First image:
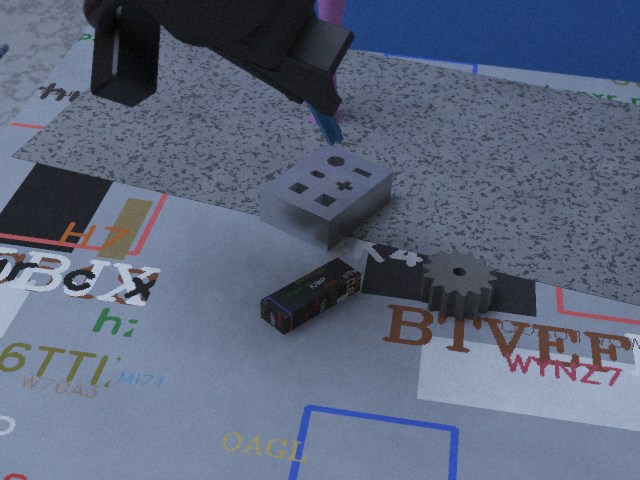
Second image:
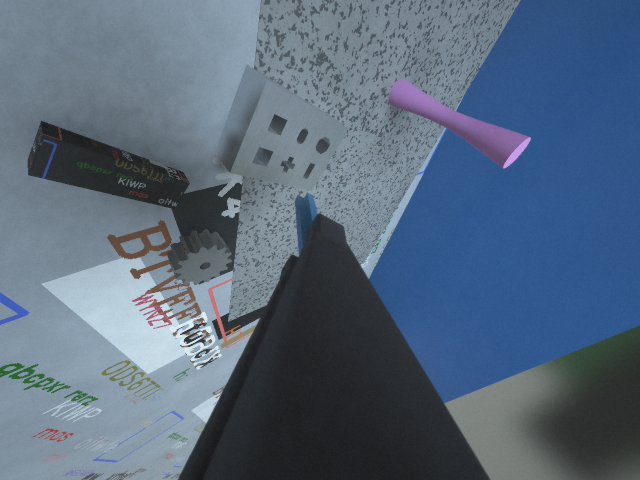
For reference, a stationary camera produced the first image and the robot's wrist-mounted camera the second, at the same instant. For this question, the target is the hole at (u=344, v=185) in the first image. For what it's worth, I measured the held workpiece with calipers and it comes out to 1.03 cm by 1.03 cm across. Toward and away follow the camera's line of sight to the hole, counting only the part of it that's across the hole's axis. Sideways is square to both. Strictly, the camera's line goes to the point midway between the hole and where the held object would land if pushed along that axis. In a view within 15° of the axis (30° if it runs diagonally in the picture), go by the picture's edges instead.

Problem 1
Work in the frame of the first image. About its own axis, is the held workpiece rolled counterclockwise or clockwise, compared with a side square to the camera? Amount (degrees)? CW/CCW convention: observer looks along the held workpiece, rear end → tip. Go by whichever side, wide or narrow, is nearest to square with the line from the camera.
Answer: 35 degrees counterclockwise

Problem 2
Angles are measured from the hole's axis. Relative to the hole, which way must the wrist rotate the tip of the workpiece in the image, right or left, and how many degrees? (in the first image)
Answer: Left, 16 degrees

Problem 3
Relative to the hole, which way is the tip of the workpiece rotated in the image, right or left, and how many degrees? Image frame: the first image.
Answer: Right, 16 degrees

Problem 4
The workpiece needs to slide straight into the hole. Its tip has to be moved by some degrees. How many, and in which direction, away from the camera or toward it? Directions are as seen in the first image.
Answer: 30 degrees, toward the camera.

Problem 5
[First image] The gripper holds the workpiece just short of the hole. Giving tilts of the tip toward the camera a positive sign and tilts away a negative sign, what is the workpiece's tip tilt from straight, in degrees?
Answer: -30°

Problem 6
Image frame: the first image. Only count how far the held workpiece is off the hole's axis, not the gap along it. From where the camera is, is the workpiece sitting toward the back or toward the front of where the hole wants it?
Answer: front

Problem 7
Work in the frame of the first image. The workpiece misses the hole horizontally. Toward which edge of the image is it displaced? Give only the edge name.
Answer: left

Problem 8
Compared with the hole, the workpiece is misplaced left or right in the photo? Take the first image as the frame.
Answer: Left

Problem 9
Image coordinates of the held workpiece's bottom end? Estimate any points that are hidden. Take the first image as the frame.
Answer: (334, 137)

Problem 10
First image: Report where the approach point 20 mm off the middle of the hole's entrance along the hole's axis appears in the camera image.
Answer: (346, 157)

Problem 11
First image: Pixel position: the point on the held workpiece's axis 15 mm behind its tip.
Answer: (328, 124)

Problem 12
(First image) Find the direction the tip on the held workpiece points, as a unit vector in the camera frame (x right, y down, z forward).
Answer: [0.26, 0.40, 0.88]

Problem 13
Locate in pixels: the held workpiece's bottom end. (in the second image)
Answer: (305, 201)

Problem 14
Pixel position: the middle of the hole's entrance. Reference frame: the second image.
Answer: (287, 164)

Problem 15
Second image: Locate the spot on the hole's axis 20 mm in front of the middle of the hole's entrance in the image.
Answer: (305, 181)

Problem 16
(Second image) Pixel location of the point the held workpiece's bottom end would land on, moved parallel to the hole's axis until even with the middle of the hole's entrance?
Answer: (266, 160)

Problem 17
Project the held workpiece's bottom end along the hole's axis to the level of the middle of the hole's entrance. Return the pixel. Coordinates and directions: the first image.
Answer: (330, 198)

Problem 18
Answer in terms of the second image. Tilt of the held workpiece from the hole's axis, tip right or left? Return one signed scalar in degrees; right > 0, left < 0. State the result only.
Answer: 14

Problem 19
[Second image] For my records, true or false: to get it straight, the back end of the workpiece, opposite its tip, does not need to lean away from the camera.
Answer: False

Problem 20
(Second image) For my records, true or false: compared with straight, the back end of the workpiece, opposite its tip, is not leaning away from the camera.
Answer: True
